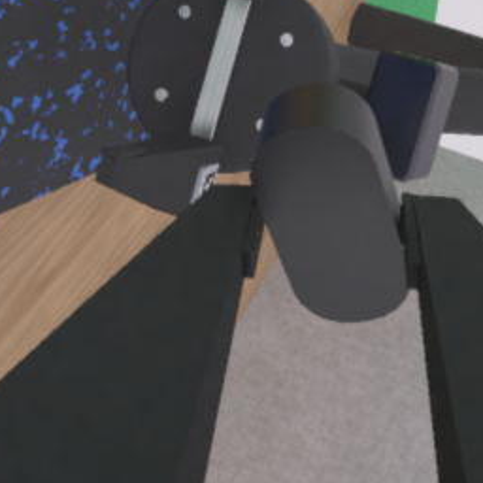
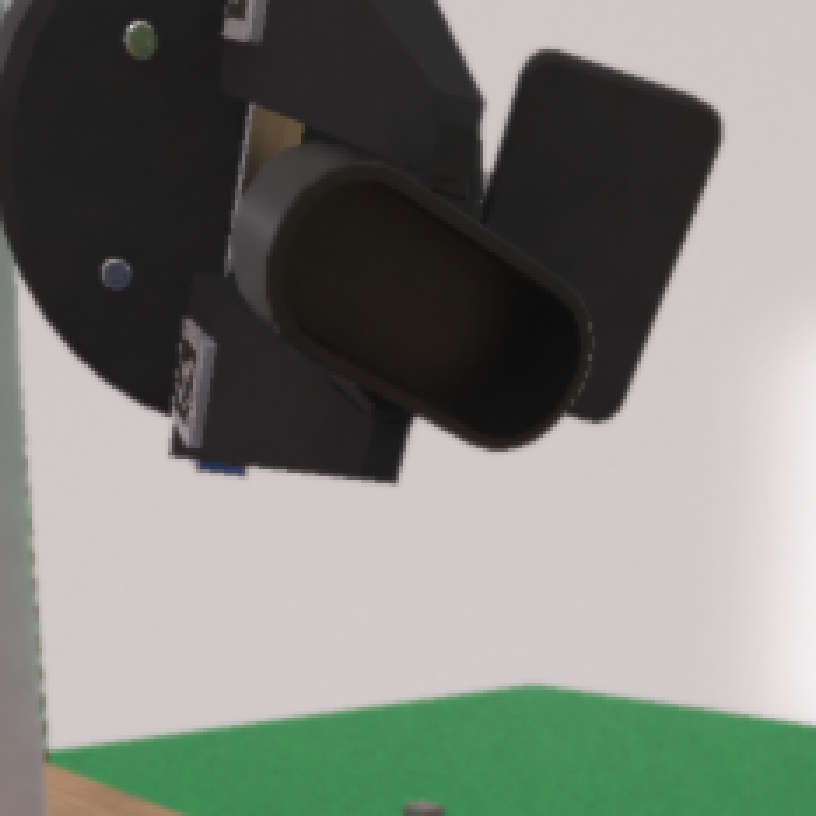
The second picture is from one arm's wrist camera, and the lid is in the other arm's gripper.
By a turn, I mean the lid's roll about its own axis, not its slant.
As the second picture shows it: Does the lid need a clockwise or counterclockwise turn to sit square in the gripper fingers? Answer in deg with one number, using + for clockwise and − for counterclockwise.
-18
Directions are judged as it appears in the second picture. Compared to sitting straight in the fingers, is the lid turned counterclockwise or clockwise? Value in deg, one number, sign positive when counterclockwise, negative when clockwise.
-18
